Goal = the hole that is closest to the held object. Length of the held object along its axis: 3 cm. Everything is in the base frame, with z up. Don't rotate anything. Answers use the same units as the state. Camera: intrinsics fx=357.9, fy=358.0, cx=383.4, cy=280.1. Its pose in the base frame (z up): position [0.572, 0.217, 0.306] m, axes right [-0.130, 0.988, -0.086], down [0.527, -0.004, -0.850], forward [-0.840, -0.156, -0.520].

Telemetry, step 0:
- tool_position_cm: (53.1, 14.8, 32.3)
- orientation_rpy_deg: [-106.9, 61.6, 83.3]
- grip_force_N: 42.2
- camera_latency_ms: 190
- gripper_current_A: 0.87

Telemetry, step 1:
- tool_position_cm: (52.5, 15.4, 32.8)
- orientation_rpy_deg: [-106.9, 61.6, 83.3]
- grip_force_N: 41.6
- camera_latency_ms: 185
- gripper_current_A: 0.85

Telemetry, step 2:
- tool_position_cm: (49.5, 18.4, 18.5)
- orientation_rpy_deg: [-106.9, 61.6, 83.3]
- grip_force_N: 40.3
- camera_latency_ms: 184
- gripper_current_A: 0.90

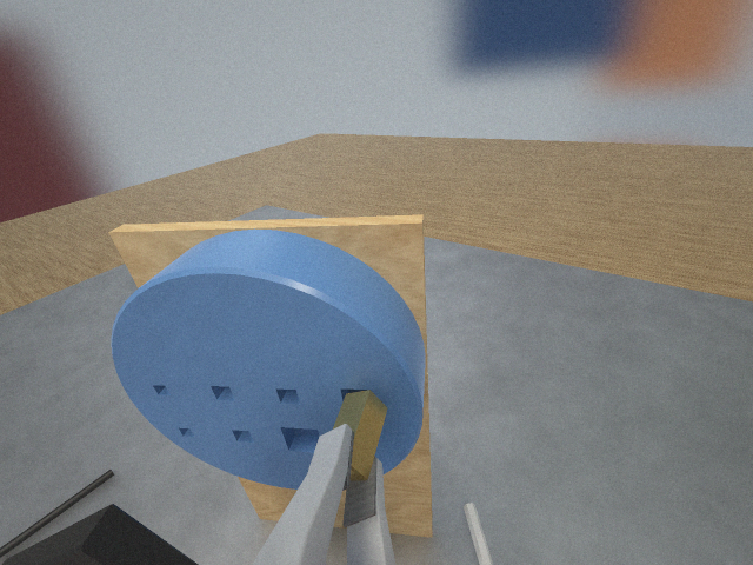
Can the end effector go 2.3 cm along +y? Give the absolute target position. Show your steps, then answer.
Now at (49.5, 18.4, 18.5)
Move by (0.0, 2.3, 0.0)
x: 49.5 + 0.0 = 49.5
y: 18.4 + 2.3 = 20.7
z: 18.5 + 0.0 = 18.5
=> (49.5, 20.7, 18.5)

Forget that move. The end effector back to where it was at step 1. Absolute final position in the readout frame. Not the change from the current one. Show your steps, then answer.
Now at (49.5, 18.4, 18.5)
Move by (3.0, -3.0, 14.3)
x: 49.5 + 3.0 = 52.5
y: 18.4 - 3.0 = 15.4
z: 18.5 + 14.3 = 32.8
=> (52.5, 15.4, 32.8)

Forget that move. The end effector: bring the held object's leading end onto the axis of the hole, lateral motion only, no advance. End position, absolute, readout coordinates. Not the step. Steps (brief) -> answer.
Now at (49.5, 18.4, 18.5)
Move by (0.0, -0.5, -0.3)
x: 49.5 + 0.0 = 49.5
y: 18.4 - 0.5 = 17.9
z: 18.5 - 0.3 = 18.2
=> (49.5, 17.9, 18.2)

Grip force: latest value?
40.3 N
